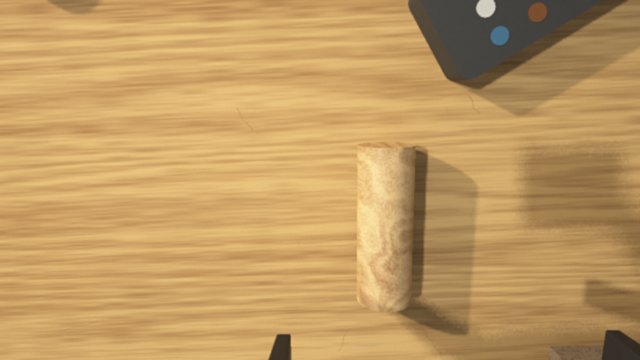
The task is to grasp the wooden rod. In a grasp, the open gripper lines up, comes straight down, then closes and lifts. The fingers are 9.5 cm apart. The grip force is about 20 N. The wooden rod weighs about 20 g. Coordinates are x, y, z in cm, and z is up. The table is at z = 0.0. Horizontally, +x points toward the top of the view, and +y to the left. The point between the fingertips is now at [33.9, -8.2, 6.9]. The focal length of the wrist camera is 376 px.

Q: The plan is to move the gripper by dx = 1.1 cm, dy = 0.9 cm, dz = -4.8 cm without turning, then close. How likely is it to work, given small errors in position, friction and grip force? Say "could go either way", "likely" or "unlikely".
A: could go either way

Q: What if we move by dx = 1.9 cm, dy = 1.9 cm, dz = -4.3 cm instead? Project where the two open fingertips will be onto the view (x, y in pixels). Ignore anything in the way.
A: [253, 243] and [486, 240]

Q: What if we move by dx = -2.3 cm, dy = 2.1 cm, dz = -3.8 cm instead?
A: [248, 341] and [476, 338]
